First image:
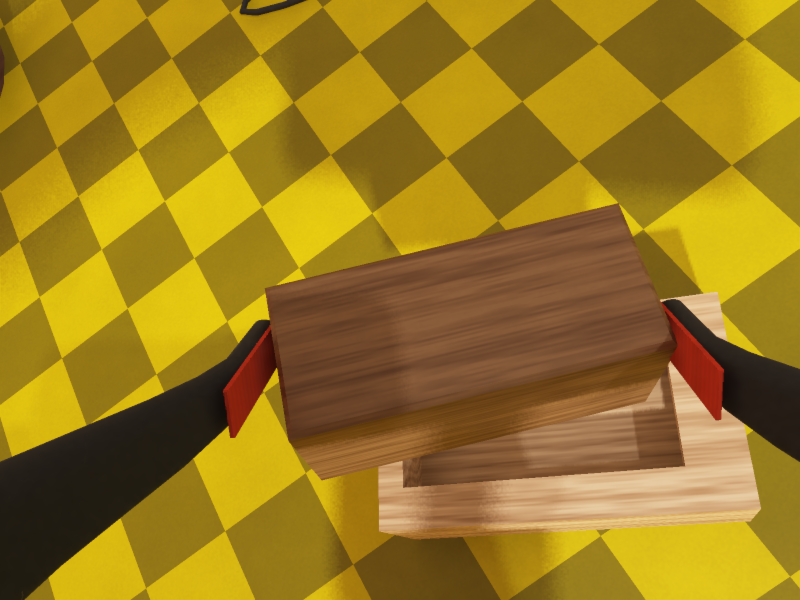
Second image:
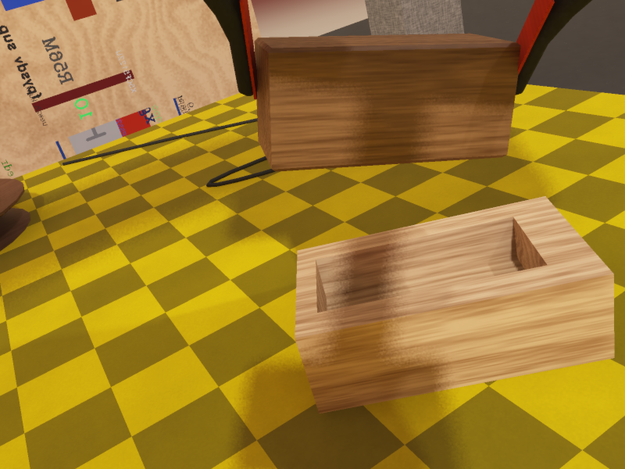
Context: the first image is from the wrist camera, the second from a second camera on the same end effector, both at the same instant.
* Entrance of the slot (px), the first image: (530, 413)
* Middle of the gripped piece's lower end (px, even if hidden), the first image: (465, 375)
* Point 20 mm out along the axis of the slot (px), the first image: (511, 390)
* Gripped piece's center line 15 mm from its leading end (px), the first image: (463, 342)
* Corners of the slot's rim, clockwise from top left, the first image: (400, 368), (663, 335), (685, 466), (403, 487)
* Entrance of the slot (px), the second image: (420, 262)
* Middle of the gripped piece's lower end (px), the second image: (377, 150)
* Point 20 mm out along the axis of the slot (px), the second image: (408, 195)
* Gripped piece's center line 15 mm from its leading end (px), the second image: (380, 87)
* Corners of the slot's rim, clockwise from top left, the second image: (315, 259), (513, 216), (547, 265), (317, 312)
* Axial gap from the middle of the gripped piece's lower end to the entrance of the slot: 33.6 mm
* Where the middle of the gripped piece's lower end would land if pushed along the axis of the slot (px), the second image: (401, 266)
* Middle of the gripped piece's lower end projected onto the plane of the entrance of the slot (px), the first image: (505, 417)

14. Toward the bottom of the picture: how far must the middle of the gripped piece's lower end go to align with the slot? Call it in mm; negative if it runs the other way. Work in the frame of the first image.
-0.4

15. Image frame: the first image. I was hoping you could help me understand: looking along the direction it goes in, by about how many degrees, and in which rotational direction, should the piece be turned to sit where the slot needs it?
12° clockwise

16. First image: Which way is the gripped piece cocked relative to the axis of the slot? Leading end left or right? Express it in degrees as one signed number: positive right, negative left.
-14

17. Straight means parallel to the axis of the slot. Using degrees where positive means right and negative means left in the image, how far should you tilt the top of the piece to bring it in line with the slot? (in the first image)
-14°

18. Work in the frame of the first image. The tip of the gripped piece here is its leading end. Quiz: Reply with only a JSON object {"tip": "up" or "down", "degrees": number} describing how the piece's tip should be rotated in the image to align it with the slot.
{"tip": "up", "degrees": 4}

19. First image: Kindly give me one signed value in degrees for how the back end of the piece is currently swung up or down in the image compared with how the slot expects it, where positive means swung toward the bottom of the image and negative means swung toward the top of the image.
-4°

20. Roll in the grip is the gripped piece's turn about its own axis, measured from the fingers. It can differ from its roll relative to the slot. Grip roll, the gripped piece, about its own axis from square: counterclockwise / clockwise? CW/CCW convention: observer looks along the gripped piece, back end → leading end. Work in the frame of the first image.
Counterclockwise

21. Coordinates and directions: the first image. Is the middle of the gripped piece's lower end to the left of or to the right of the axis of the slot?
Left
